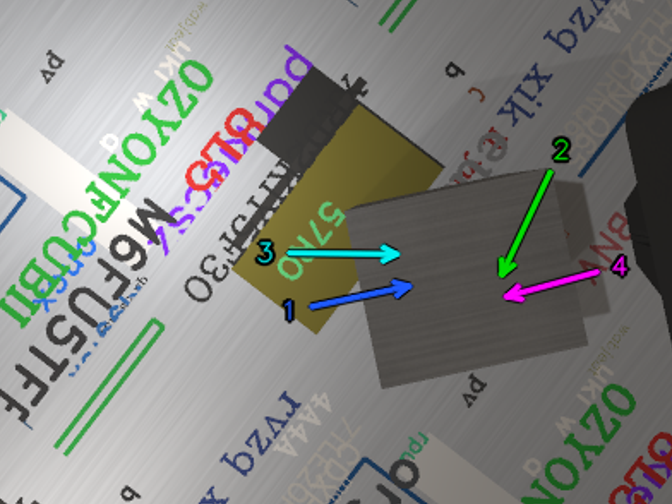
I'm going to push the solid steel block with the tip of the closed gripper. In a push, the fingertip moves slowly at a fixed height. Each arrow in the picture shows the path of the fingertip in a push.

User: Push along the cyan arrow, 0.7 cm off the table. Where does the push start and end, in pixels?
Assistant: From [289, 252] to [396, 254]

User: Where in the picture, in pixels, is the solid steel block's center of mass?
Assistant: [453, 263]

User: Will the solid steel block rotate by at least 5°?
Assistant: No
